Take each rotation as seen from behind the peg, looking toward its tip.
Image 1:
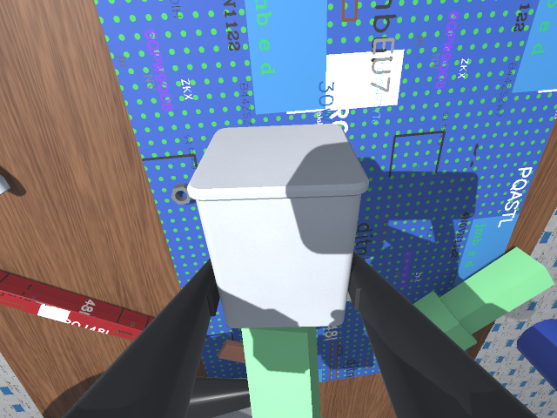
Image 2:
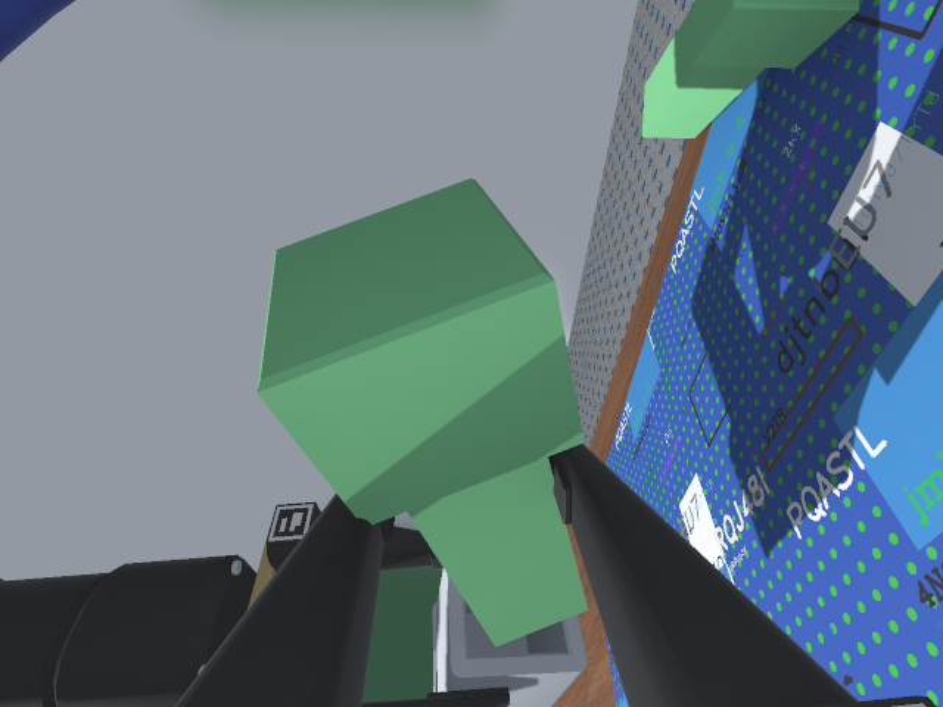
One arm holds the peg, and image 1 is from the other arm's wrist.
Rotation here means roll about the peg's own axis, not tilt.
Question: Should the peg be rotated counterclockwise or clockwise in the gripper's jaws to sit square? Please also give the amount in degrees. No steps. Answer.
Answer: 11 deg clockwise
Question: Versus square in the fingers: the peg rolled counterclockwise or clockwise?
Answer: Counterclockwise
